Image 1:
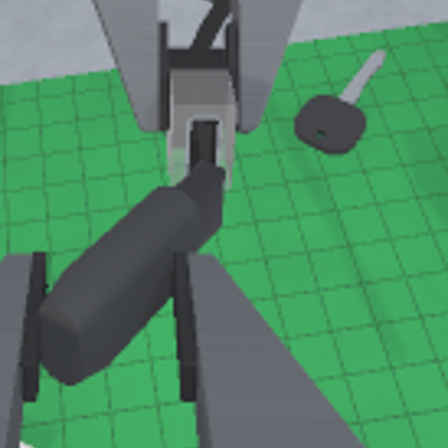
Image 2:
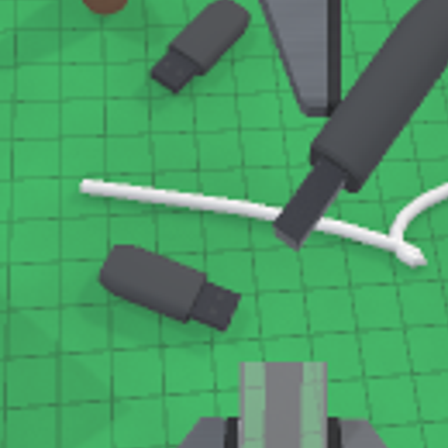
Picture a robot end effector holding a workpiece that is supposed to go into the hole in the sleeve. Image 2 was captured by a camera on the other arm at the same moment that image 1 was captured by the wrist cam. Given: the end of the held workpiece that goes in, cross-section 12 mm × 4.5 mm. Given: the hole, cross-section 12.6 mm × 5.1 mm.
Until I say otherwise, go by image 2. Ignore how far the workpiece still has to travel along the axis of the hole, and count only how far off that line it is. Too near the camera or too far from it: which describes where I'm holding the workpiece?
Too near the camera.
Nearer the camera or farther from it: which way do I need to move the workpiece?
Farther from it.
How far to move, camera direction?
2 mm away from the camera.
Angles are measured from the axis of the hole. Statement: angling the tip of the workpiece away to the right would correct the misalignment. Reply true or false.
true
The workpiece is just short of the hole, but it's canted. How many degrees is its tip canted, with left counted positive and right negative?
+34.9°
